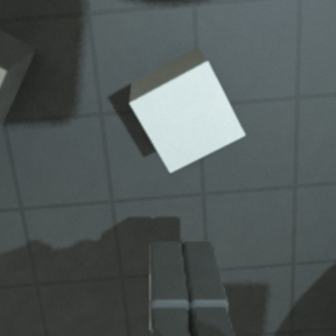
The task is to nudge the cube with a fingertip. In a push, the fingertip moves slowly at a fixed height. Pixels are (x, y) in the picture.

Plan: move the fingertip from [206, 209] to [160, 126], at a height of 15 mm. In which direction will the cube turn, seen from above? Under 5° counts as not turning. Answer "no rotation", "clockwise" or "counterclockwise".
clockwise
